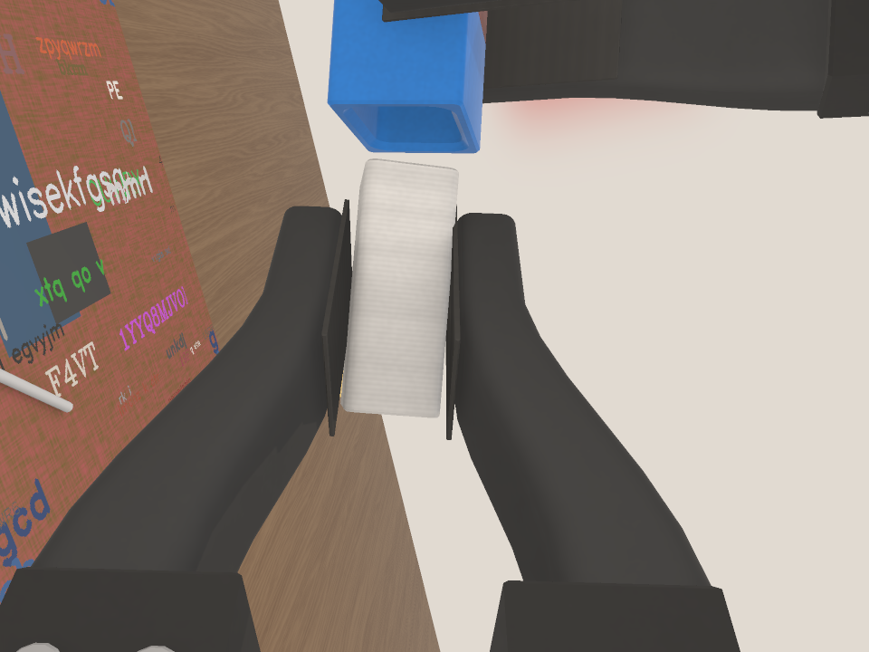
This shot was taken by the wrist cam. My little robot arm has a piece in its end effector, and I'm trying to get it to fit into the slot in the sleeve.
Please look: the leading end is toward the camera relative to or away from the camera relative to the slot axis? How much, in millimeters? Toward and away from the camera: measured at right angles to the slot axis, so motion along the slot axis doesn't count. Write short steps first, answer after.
Leading end at [406, 178], slot at [409, 131]
Gap along the axis ≈ 7.9 mm
Pushed straight in, it lands at [410, 120]
Its miss has a component of 10.7 px toward the camera
Scale that way ≈ 2.3 px/mm
Offset = 10.7 / 2.3 = 4.7 mm
So: Toward, 4.7 mm
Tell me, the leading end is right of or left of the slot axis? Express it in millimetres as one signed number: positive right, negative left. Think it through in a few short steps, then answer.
Leading end at [406, 178], slot at [409, 131]
Gap along the axis ≈ 7.9 mm
Pushed straight in, it lands at [410, 120]
Its miss has a component of 0.3 px right
Scale that way ≈ 7.3 px/mm
Offset = 0.3 / 7.3 = 0.0 mm
So: 0.0
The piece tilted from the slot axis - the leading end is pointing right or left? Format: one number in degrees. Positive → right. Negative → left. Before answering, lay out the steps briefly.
Leading end at [406, 178]
30 mm back along its center line: [387, 403]
If it were straight, that would be at [393, 403]
The difference has a component of 5.5 px left
At about 7.63 px/mm, that's 5.5 / 7.63 = 0.7 mm
Its rear end leans asin(0.7 / 30) = 1° that way, so its leading end points right
So: 1
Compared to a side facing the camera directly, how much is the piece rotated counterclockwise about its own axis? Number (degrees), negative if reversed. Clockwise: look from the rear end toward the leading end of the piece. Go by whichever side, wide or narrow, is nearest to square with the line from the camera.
-5
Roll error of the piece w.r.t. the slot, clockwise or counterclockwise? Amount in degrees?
Clockwise, 18°
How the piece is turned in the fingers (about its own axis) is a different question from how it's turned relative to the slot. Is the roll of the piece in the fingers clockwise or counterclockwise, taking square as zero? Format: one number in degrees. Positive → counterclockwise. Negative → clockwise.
-7
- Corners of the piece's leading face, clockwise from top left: [366, 156], [461, 168], [440, 197], [359, 187]
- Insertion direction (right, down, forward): [0.06, -1.00, 0.06]
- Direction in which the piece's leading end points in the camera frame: [0.08, -0.99, 0.07]
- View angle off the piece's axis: 75°
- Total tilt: 1°
